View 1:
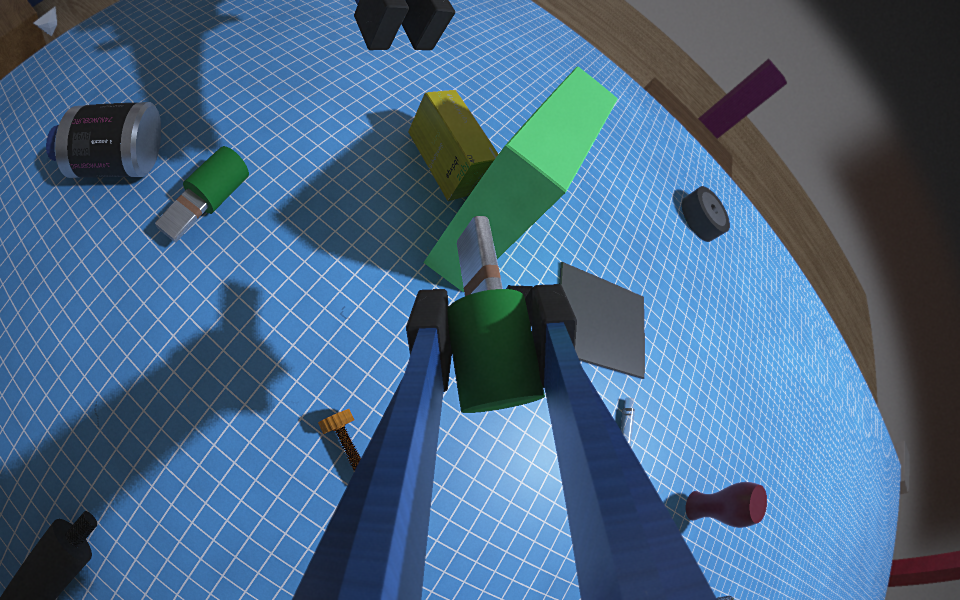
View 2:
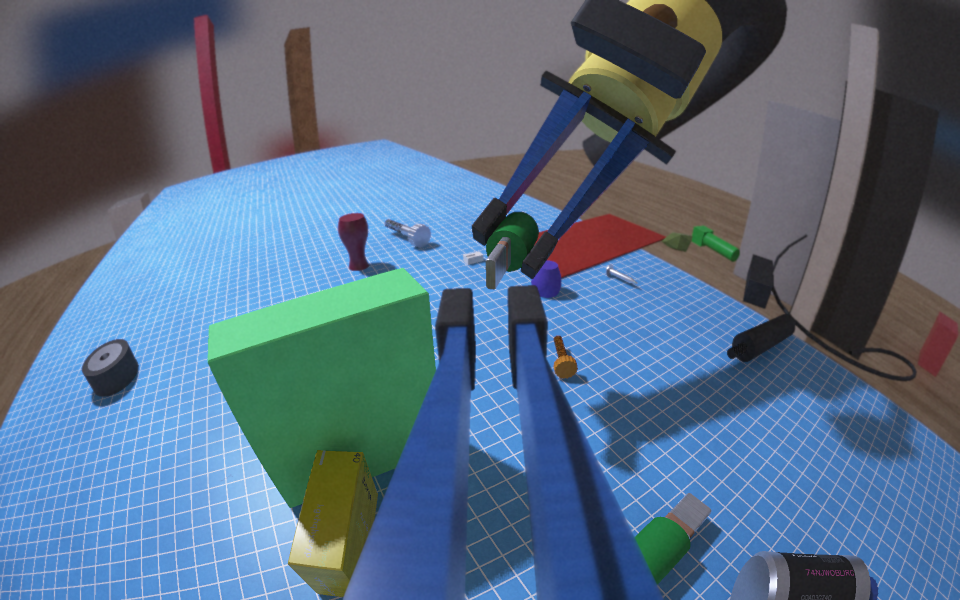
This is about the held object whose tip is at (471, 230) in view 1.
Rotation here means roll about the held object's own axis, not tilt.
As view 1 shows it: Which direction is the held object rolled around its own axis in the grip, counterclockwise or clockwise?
clockwise
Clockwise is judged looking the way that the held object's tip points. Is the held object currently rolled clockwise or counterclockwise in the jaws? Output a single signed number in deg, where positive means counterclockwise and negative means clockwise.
-26
